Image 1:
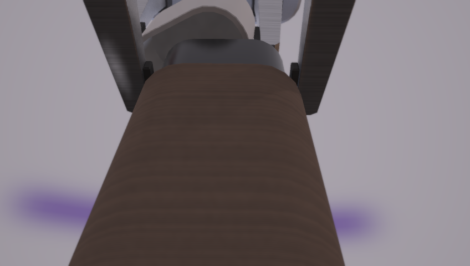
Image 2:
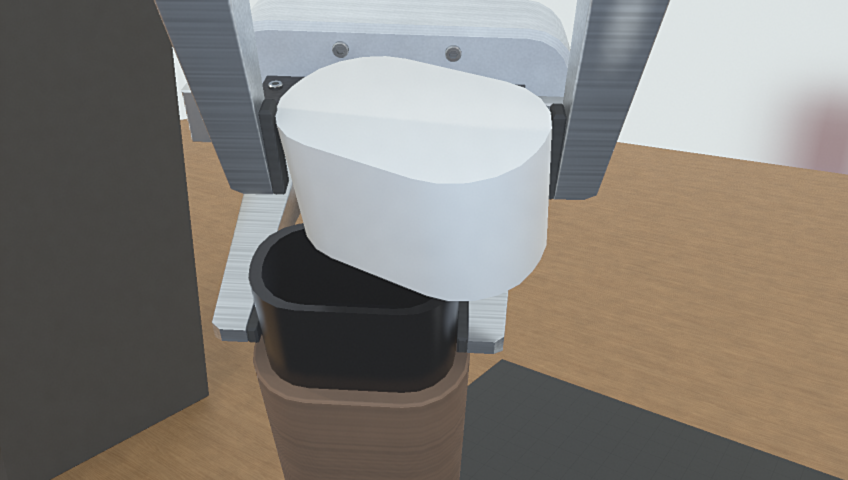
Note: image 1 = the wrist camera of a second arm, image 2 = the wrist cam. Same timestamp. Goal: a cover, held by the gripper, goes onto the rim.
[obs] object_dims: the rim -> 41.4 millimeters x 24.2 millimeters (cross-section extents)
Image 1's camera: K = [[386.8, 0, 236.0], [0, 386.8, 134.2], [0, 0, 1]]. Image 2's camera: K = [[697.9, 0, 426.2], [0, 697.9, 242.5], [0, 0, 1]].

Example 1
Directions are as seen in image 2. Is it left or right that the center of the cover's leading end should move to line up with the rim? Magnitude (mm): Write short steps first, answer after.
Leading end at (421, 226), rim at (355, 265)
Gap along the axis ≈ 10.4 mm
Pushed straight on, it lands at (421, 265)
Its miss has a component of 66.4 px right
Scale that way ≈ 5.09 px/mm
Offset = 66.4 / 5.09 = 13.0 mm
Answer: 13.0 mm left
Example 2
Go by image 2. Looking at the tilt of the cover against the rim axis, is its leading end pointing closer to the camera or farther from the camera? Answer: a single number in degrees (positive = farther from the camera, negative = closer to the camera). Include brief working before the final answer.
Leading end at (421, 226)
20 mm back along its center line: (411, 137)
If it were straight, that would be at (422, 138)
The difference has a component of 1.6 px farther from the camera
At about 3.51 px/mm, that's 1.6 / 3.51 = 0.5 mm
Its back end leans asin(0.5 / 20) = 1° that way, so its leading end points closer to the camera
Answer: -1
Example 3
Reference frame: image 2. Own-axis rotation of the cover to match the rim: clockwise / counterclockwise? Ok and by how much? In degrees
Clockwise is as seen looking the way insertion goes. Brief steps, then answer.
Across its leading end, its midline runs from (323, 192) to (536, 266)
Matched to the rim, that would run from (299, 229) to (548, 223)
So it's rolled about 29° clockwise
Answer: 29° counterclockwise
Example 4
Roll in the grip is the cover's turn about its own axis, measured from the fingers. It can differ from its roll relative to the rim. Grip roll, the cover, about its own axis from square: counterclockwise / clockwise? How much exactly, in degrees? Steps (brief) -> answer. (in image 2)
Across its leading end, its midline runs from (323, 192) to (536, 266)
Square in the fingers, that would run from (299, 232) to (548, 220)
So it's rolled about 30° clockwise
Answer: 30° clockwise
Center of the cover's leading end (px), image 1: (189, 56)
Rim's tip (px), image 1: (223, 71)
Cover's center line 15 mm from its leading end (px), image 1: (197, 40)
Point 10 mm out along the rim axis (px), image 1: (224, 59)
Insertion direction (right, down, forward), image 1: [-0.01, 0.58, -0.81]
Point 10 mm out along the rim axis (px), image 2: (351, 228)
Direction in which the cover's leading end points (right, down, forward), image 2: [0.08, 0.73, 0.68]
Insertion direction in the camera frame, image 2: [-0.01, 0.72, 0.69]
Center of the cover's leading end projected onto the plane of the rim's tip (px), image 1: (186, 69)
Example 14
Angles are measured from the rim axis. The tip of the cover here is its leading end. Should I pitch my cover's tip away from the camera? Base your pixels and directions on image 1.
No.
